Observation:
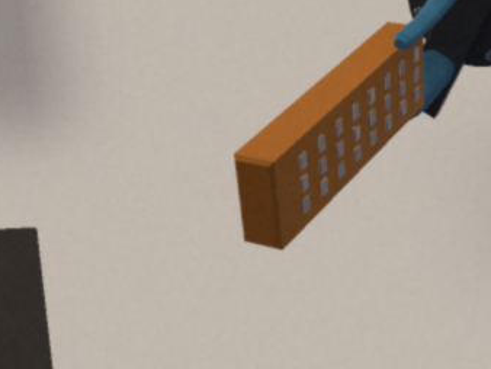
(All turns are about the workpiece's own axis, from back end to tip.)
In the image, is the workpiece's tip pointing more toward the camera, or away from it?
toward
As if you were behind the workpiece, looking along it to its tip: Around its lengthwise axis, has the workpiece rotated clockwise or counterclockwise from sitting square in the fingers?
clockwise
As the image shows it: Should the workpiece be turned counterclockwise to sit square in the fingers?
no
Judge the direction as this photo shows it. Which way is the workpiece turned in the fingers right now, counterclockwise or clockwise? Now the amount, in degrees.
counterclockwise, 25 degrees
